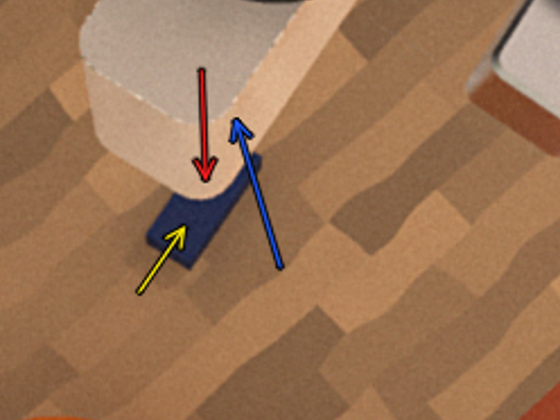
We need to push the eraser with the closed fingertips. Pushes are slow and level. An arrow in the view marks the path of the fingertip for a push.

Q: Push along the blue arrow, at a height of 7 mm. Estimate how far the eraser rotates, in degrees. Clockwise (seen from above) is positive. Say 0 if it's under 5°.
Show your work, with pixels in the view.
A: The push goes from [280, 266] to [236, 121].
In the view, it goes mostly up.
The center of mass is at [204, 200].
The push's line passes right of the center of mass.
Pushing up, right of the center of mass, turns it counterclockwise.
Answer: -32
